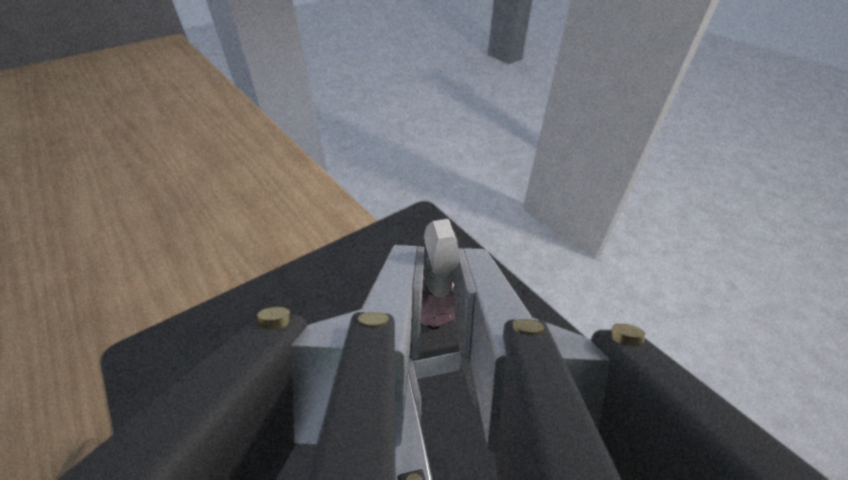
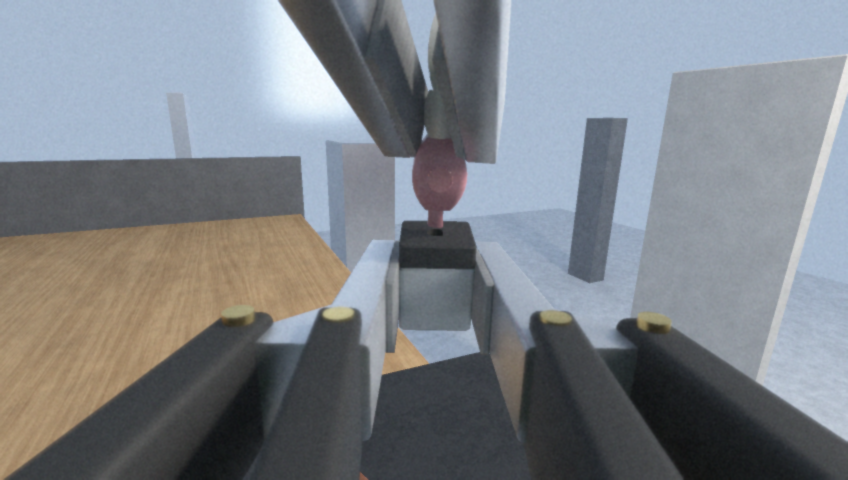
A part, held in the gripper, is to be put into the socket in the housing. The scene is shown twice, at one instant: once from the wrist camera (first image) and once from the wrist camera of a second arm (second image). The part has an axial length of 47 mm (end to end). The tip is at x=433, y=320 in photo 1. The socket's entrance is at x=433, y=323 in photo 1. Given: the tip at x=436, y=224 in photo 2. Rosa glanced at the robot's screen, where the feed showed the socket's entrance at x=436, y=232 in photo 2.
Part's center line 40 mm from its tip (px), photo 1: x=441, y=246
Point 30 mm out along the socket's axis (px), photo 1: x=438, y=273
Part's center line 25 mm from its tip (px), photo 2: x=440, y=123
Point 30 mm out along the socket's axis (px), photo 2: x=441, y=110
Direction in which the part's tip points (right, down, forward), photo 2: [-0.02, 0.93, 0.38]
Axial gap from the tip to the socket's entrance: 2.1 mm
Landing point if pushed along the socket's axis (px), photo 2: x=436, y=232
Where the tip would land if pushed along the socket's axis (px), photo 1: x=433, y=323
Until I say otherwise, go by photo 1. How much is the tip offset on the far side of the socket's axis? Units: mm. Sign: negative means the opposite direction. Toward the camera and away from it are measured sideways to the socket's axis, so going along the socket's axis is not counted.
-0.1
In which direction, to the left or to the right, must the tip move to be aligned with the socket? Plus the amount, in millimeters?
0.0 mm
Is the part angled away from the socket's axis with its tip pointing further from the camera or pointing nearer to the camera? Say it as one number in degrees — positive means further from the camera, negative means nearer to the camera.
0
